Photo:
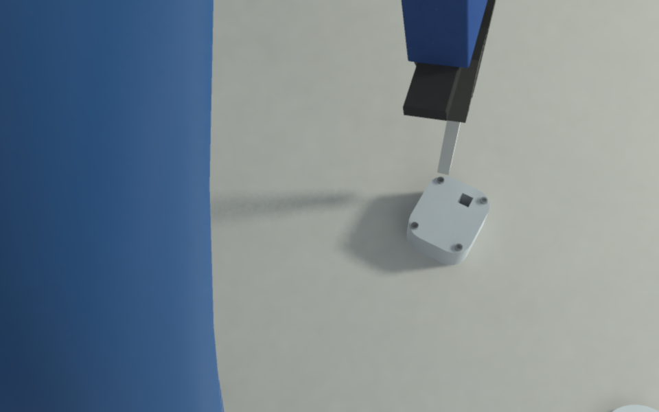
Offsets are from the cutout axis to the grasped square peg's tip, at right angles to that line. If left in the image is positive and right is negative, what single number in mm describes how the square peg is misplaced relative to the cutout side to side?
+17.4 mm

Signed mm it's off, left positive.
17.4 mm

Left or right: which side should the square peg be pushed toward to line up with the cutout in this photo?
right

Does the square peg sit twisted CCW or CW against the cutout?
It sits twisted 13° CCW.

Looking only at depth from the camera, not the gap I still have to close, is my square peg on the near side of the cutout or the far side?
It's on the far side.

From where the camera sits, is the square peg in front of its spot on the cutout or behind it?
behind

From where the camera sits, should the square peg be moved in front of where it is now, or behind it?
in front
